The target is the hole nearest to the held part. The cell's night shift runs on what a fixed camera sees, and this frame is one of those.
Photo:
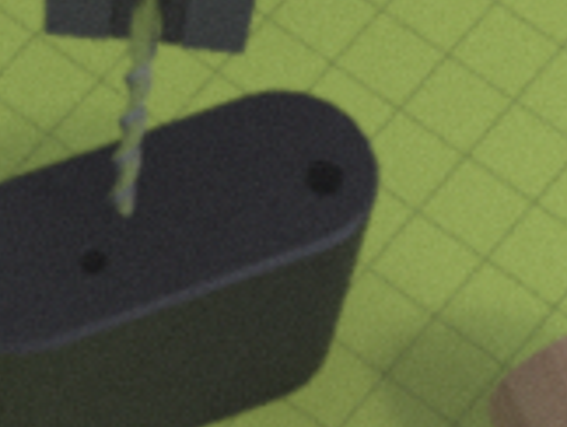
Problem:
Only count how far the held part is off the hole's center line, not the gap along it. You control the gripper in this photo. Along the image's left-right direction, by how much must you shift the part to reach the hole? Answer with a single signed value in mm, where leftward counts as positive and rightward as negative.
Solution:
+2.1 mm
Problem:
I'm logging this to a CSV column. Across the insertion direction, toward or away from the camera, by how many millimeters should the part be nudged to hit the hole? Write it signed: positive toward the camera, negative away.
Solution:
2.0
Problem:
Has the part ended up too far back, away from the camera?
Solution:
Yes
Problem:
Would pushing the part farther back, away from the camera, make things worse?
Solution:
Yes
